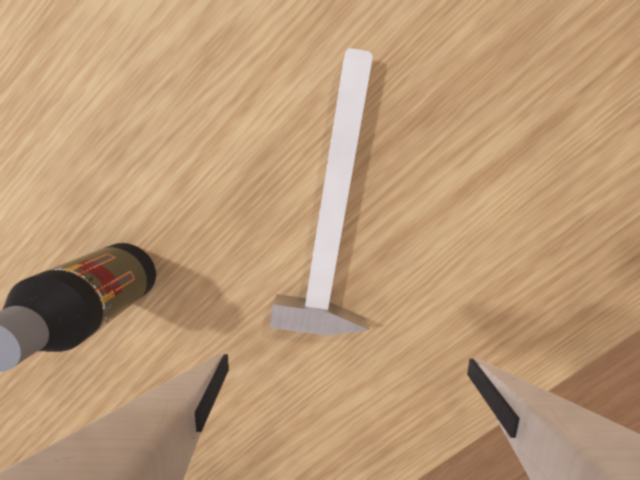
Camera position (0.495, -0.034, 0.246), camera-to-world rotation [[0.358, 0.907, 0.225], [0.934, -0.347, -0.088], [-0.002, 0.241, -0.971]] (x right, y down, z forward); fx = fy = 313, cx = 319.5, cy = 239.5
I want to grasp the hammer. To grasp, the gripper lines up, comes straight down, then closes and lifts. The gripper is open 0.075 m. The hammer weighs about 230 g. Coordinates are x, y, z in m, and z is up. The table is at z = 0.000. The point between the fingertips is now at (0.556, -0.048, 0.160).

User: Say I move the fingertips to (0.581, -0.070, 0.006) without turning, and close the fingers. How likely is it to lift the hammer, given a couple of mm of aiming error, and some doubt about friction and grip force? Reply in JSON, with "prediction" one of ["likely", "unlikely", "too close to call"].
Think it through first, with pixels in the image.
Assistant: Open fingertips: (271, 278) and (363, 280)
Their height above the table: 0.006 m
Way in: clear.
The fingers overlap it by 0.009 m from their tips.
Width at the pads: 0.018 m
Once gripped, the pads press on it about 5° from head-on.
Weight: about 230 g
Center of mass: (314, 300), 0.017 m horizontally from the middle of where it's gripped
The pads can hold that.
Answer: {"prediction": "likely"}

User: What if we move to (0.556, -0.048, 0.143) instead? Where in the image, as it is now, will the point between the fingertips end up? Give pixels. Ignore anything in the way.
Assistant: (344, 335)

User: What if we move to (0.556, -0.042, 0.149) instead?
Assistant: (361, 339)
